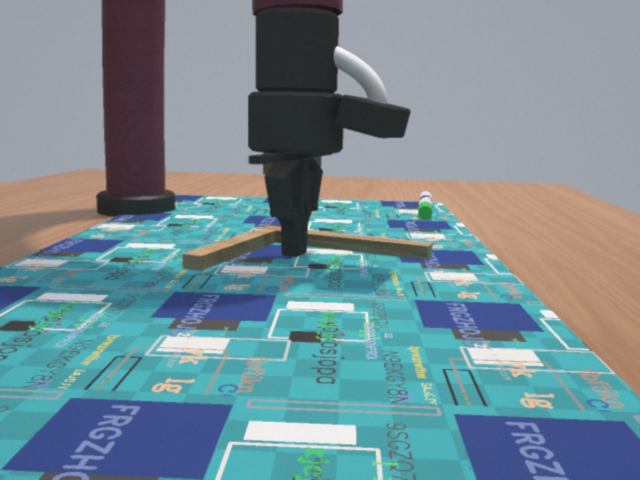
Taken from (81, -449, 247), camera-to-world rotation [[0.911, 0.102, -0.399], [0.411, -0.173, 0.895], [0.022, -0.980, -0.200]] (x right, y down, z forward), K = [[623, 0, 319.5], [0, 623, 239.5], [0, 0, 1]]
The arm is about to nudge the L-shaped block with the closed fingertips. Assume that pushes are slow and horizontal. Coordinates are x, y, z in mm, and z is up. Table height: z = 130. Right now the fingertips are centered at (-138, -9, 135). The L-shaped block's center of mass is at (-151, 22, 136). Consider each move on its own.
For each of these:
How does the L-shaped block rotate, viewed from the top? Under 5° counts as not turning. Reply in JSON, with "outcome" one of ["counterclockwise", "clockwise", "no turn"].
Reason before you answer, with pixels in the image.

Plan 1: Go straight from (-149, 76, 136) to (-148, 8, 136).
Center of mass: (297, 244)
Path: (324, 233) to (292, 247)
Looking along the push, its line passes 2 mm left of the center of mass.
That leaves almost no lever to turn it.
Answer: {"outcome": "no turn"}

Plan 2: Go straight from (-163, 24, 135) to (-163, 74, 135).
Center of mass: (297, 244)
Path: (285, 242) to (310, 233)
Looking along the push, its line passes 13 mm left of the center of mass.
Pushing on the left turns it clockwise.
Answer: {"outcome": "clockwise"}

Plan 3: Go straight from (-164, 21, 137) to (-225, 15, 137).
Center of mass: (297, 244)
Path: (283, 240) to (219, 235)
Looking along the push, its line passes 1 mm right of the center of mass.
That leaves almost no lever to turn it.
Answer: {"outcome": "no turn"}

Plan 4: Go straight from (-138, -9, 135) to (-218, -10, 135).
Center of mass: (297, 244)
Path: (294, 253) to (209, 243)
Looking along the push, its line passes 31 mm left of the center of mass.
Pushing on the left turns it clockwise.
Answer: {"outcome": "clockwise"}

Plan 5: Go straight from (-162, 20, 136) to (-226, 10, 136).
Center of mass: (297, 244)
Path: (284, 242) to (215, 237)
The line of the push goes through the center of mass.
That leaves almost no lever to turn it.
Answer: {"outcome": "no turn"}
